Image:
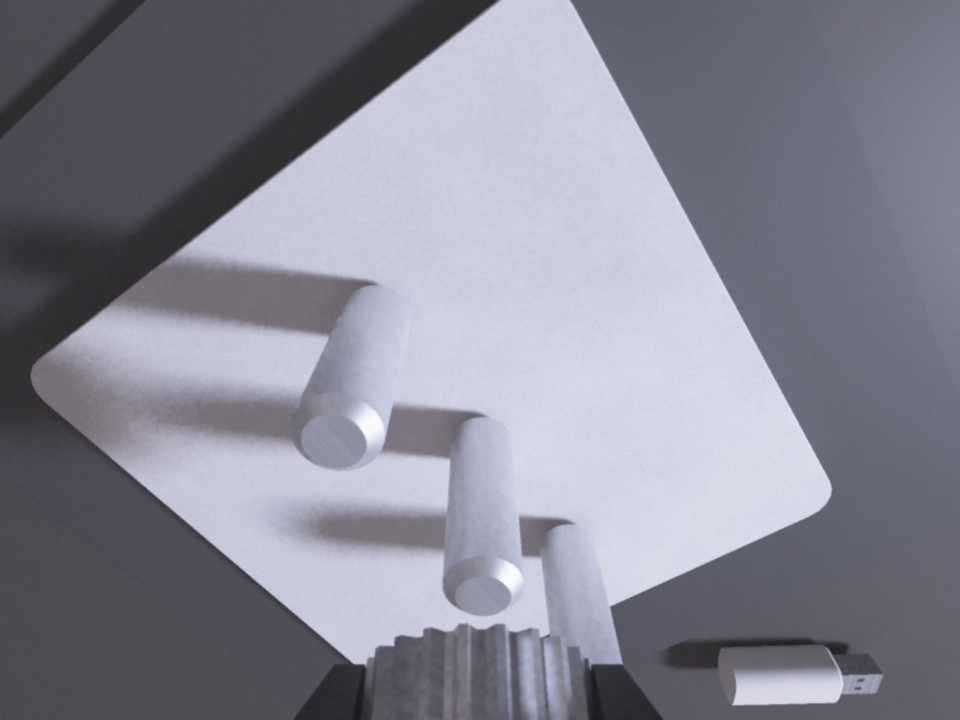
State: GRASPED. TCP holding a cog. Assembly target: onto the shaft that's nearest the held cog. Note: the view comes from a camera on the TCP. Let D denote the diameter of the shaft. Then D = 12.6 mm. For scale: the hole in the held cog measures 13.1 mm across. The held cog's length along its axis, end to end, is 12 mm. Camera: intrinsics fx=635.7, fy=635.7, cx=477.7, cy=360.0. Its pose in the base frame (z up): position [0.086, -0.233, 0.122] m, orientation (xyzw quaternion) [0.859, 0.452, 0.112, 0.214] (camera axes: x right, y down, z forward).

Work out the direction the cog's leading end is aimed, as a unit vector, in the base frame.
[-0.25, 0.16, -0.96]
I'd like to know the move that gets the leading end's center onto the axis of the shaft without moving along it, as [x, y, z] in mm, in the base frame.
[1.6, -0.1, 0.0]
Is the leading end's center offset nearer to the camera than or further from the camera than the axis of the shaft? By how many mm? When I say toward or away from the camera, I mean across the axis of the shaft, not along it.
1.4 mm nearer
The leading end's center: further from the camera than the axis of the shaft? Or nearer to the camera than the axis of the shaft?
Nearer
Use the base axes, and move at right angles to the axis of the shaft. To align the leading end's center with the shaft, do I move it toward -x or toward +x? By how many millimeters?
1.6 mm +x
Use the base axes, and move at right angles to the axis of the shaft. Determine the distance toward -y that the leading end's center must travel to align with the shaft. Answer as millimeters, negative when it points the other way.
+0.1
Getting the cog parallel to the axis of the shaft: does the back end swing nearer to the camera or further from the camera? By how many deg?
17.2° nearer
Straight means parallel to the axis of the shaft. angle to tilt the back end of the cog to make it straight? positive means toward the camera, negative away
+17.2°
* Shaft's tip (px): [483, 596]
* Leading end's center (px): [477, 668]
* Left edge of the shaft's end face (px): [454, 596]
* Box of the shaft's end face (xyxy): [454, 576, 511, 616]
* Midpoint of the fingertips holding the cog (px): [478, 692]
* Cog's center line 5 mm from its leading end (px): [477, 710]
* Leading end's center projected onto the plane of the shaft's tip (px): [477, 590]
